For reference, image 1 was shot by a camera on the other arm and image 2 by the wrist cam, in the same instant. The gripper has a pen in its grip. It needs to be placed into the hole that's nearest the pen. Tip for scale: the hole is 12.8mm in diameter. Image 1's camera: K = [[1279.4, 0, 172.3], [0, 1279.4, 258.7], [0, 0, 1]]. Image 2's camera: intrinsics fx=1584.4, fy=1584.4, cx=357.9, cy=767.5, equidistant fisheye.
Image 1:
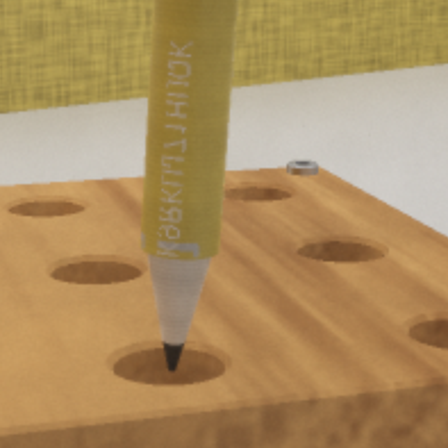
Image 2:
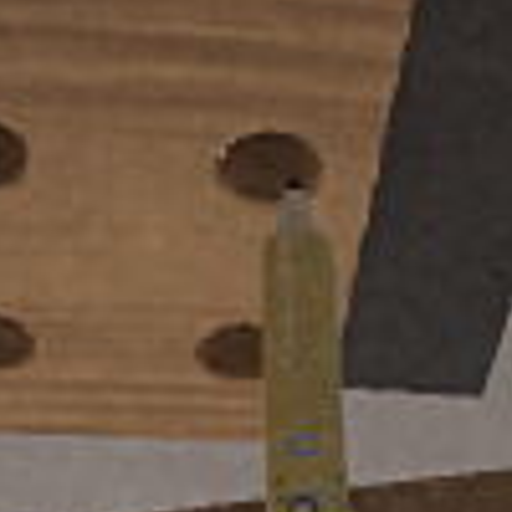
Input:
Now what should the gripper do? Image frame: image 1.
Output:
Swing the pen's tail end 3° left, pivoting on its leading end. Move the pen 3 mm away from the camera. Then push it straight in.
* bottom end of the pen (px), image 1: (171, 370)
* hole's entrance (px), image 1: (169, 361)
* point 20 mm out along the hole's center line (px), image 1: (169, 189)
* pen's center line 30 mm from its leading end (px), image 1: (189, 101)
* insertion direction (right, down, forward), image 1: [0.00, 0.96, 0.29]
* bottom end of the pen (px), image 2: (294, 177)
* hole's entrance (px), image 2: (270, 172)
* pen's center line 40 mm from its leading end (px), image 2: (304, 414)
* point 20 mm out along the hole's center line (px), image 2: (270, 288)
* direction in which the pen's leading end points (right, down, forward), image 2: [-0.05, -0.88, 0.47]
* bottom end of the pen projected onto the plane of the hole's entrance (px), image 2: (294, 176)
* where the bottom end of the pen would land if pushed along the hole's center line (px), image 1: (171, 371)
